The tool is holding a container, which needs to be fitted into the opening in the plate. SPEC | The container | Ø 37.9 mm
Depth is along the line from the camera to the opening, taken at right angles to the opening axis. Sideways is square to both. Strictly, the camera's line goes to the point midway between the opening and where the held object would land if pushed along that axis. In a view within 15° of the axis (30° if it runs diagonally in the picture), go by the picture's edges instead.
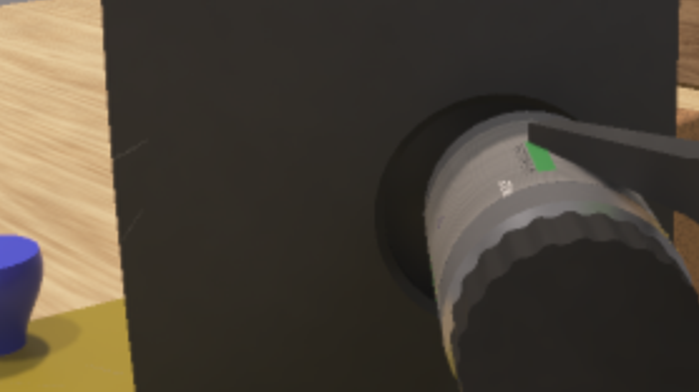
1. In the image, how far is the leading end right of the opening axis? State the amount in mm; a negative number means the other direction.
+5.2

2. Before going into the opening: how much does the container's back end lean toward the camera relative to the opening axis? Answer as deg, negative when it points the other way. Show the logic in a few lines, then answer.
Leading end at (525, 207)
50 mm back along its center line: (564, 305)
If it were straight, that would be at (576, 304)
The difference has a component of 4.5 px toward the camera
At about 6.02 px/mm, that's 4.5 / 6.02 = 0.7 mm
Its back end leans asin(0.7 / 50) = 1° that way, so its leading end points away from the camera
Answer: +1

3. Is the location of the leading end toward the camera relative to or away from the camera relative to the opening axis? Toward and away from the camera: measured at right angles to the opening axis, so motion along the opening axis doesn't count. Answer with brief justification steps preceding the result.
Leading end at (525, 207), opening at (498, 215)
Gap along the axis ≈ 10.9 mm
Pushed straight in, it lands at (516, 191)
Its miss has a component of 13.5 px toward the camera
Scale that way ≈ 4.89 px/mm
Offset = 13.5 / 4.89 = 2.8 mm
Answer: toward
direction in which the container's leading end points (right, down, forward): [-0.20, -0.24, 0.95]
